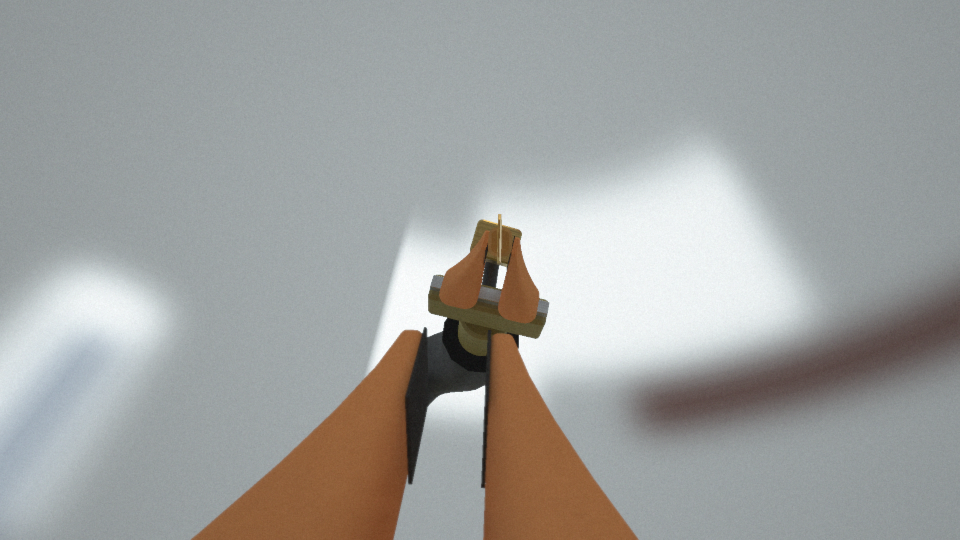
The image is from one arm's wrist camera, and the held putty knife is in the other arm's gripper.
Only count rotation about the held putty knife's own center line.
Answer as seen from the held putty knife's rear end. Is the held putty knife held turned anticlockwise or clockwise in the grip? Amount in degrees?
Clockwise, 12°
